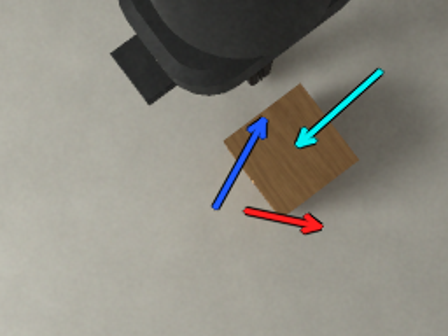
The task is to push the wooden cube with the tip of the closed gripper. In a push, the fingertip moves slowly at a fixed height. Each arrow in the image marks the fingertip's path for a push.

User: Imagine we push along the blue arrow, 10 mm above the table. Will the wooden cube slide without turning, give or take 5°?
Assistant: No.
